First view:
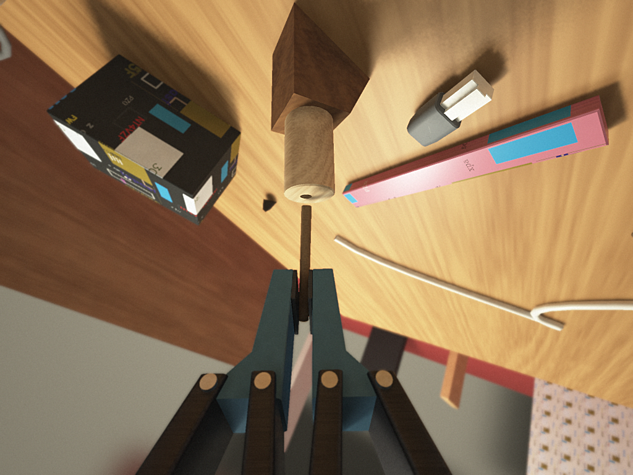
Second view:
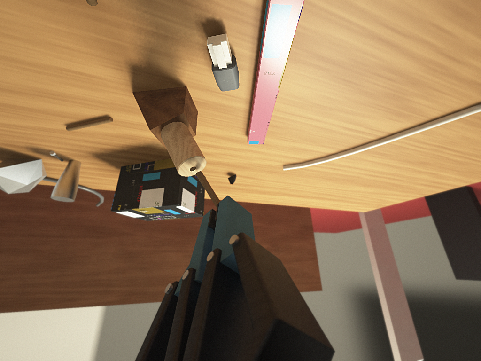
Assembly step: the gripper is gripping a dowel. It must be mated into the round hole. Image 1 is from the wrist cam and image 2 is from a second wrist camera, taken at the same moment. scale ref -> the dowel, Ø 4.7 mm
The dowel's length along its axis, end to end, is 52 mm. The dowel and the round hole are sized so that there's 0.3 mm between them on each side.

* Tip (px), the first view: (306, 205)
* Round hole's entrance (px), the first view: (306, 196)
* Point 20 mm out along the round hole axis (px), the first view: (306, 241)
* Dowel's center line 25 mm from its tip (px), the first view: (305, 260)
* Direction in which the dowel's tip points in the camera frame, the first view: [0.03, -1.00, 0.01]
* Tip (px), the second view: (198, 172)
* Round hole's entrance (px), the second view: (193, 168)
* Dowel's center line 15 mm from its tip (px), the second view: (208, 189)
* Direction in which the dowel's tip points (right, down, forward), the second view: [-0.55, -0.81, 0.21]
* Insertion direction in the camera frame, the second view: [-0.49, -0.78, 0.38]
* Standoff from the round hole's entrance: 2.8 mm
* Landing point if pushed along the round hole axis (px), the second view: (196, 169)
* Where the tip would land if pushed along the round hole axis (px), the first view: (306, 199)
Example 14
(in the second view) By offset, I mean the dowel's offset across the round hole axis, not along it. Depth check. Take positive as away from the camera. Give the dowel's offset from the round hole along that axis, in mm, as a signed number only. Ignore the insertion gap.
+3.4
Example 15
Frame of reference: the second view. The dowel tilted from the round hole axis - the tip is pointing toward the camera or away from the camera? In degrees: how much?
10° toward
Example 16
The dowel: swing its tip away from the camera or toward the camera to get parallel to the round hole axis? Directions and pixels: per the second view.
Away
